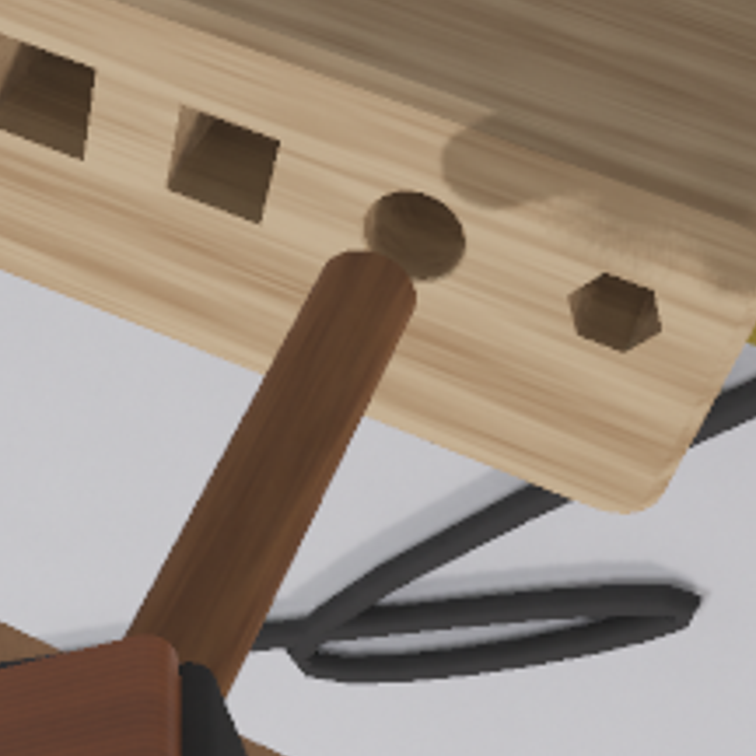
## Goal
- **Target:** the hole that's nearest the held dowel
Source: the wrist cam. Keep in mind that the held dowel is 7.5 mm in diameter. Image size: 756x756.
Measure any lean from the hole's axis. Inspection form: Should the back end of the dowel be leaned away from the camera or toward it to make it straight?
The back end should be leaned 2° toward the camera.
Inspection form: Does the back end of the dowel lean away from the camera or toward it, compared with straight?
The back end leans 2° away from the camera.
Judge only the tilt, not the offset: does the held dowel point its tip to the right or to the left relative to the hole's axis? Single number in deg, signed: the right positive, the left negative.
-2
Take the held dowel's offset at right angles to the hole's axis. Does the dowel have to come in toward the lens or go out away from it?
out
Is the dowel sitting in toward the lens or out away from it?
in
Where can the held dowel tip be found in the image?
(367, 290)
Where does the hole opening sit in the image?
(412, 237)
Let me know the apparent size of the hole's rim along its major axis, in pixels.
105
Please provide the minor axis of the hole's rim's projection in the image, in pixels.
84
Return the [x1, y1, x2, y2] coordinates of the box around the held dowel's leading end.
[320, 250, 416, 329]
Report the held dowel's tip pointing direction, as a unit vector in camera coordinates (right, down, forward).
[0.42, -0.70, 0.57]
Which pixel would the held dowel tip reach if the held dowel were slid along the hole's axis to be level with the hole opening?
(424, 190)
